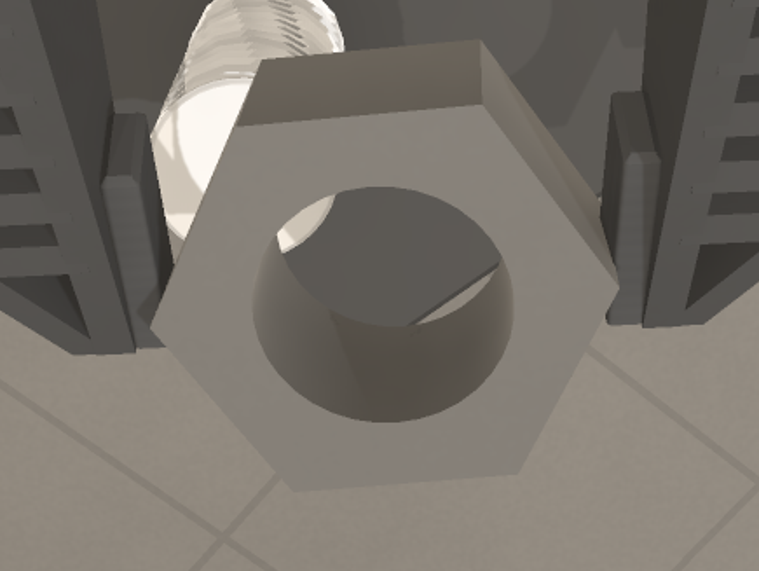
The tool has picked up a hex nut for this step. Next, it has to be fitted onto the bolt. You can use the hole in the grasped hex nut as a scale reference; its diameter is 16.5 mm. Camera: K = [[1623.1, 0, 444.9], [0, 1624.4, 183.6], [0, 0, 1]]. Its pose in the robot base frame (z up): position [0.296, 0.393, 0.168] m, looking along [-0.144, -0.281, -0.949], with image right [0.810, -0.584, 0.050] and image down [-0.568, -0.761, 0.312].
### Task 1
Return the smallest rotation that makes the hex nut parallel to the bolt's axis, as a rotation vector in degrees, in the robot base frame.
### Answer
[-1, 5, 0]
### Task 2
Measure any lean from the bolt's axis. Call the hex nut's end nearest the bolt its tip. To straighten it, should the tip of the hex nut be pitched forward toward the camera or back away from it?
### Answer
The tip should be pitched back away from the camera.
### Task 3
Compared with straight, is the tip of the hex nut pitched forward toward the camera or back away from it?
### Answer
The tip is pitched forward toward the camera.
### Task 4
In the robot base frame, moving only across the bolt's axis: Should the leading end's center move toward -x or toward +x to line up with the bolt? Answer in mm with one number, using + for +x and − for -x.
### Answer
-10.3
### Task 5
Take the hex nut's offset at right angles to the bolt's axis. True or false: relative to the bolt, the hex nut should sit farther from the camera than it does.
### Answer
True
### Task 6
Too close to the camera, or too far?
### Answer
Too close.
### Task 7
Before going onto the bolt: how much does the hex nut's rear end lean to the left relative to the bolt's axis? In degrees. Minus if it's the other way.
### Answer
3
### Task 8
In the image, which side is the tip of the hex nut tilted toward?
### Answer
Right
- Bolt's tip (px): (242, 172)
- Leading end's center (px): (392, 222)
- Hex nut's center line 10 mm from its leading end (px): (385, 283)
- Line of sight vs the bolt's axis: 18°
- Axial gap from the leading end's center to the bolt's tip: 16.3 mm
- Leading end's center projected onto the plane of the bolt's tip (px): (388, 153)
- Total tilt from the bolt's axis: 5°
